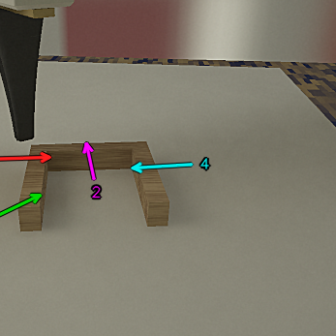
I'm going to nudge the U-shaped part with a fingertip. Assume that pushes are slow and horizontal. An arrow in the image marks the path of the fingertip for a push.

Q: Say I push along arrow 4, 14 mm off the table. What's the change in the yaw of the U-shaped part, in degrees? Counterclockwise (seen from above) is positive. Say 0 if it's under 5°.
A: 0
